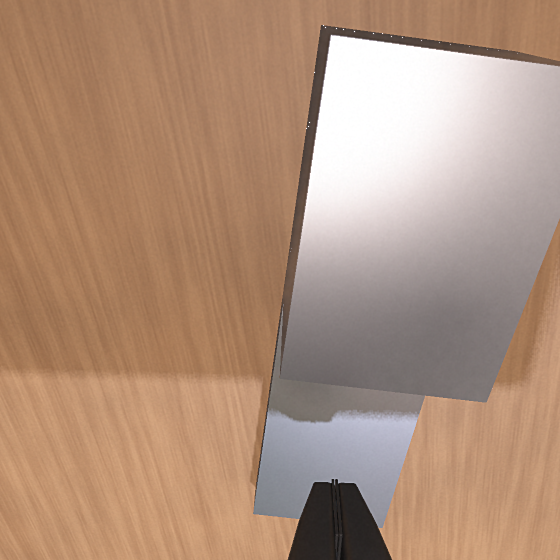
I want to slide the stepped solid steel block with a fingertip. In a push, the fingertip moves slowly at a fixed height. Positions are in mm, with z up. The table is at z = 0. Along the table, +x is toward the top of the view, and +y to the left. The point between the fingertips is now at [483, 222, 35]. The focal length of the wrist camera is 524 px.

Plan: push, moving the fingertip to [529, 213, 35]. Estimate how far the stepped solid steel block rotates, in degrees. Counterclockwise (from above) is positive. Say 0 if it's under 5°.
0

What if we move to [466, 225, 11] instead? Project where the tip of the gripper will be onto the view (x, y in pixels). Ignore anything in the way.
[316, 468]
